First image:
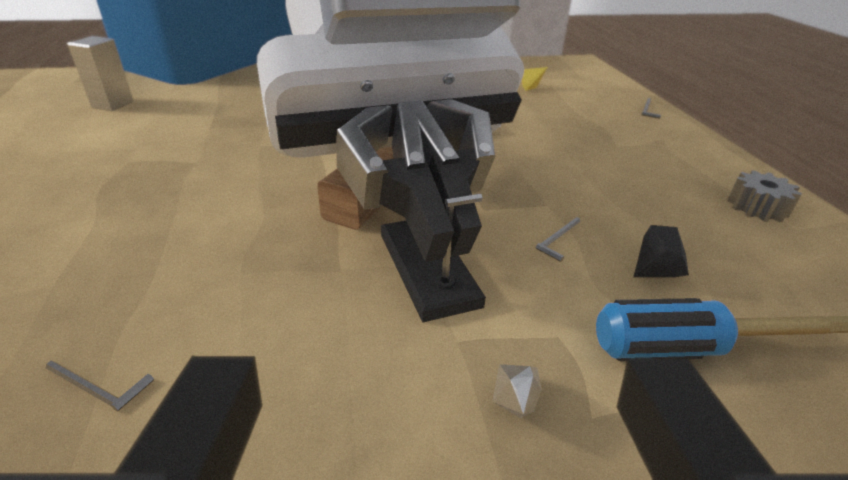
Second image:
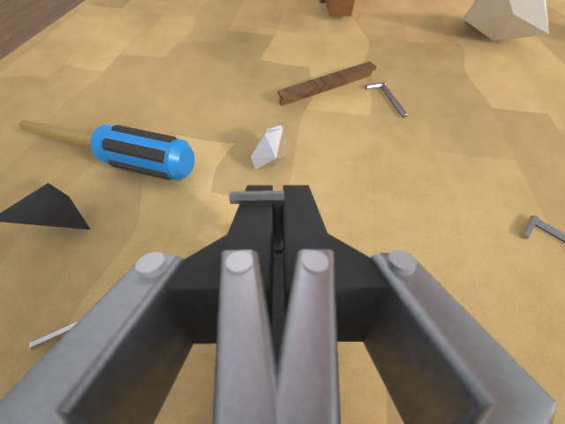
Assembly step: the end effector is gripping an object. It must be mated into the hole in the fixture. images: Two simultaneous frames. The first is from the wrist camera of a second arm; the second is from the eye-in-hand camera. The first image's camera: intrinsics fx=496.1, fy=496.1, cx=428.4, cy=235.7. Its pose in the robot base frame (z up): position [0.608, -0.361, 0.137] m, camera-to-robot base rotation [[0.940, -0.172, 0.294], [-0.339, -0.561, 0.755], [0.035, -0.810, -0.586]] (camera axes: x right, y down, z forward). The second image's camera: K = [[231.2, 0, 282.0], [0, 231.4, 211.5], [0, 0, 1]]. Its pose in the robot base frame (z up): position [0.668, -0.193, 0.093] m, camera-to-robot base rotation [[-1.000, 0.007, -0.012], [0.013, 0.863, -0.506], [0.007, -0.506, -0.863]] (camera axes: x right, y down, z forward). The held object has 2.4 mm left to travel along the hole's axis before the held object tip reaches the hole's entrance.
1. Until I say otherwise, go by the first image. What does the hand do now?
It's lined up and straight, so guide it straight in.
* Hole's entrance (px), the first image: (445, 279)
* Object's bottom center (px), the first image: (445, 275)
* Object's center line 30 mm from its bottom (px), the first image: (450, 210)
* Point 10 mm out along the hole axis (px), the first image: (446, 260)
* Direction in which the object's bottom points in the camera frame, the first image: [-0.03, 0.81, 0.58]
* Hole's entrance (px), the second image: (278, 249)
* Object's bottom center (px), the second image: (278, 246)
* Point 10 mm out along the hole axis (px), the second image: (278, 238)
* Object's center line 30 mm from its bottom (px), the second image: (277, 204)
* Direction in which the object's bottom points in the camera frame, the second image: [-0.01, 0.50, 0.87]
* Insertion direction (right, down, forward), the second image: [-0.01, 0.51, 0.86]
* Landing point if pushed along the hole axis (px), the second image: (278, 249)
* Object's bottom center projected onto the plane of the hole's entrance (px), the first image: (445, 279)
